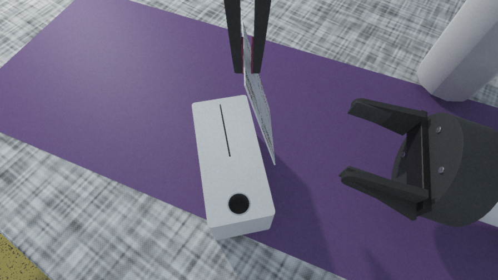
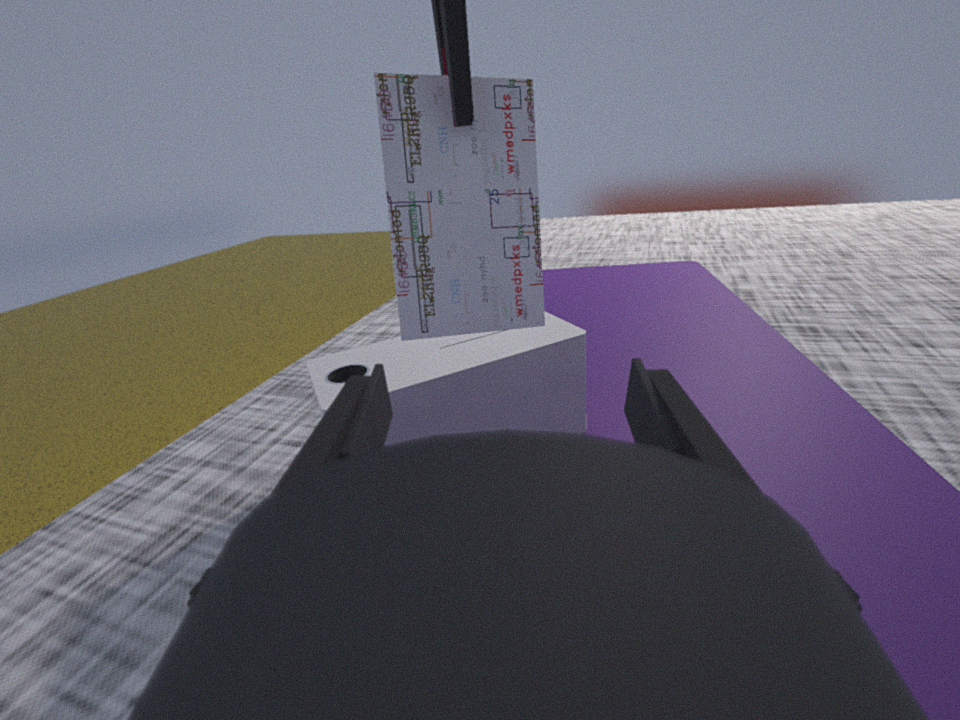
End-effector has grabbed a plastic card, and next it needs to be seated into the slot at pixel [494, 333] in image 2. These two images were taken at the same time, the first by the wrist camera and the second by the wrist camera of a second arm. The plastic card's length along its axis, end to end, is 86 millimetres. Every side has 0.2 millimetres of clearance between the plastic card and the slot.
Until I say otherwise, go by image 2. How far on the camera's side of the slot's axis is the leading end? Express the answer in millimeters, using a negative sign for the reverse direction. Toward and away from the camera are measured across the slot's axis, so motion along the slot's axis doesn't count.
+42.0

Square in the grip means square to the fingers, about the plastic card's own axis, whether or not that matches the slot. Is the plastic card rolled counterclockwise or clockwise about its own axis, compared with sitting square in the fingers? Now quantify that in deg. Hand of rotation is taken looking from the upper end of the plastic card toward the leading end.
counterclockwise, 2°

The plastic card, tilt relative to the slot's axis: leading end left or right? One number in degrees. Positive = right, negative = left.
-2

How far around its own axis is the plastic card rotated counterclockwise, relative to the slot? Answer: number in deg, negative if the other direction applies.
-9

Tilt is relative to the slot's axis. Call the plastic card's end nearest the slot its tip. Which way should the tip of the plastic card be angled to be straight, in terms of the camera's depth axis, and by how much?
Away from the camera, 15°

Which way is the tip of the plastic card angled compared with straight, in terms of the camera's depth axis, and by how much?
Toward the camera, 15°
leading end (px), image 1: x=271, y=135
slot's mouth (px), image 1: x=224, y=129
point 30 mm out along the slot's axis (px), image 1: x=222, y=109
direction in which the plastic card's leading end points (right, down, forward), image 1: [0.25, 0.54, 0.81]
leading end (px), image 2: x=475, y=333
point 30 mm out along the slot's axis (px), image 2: x=488, y=269
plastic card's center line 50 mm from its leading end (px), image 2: x=465, y=189
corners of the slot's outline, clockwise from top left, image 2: x=441, y=347, x=541, y=319, x=543, y=320, x=442, y=348
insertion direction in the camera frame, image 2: [0.10, 0.90, 0.42]
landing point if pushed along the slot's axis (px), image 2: x=480, y=376
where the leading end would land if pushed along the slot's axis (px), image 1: x=270, y=145
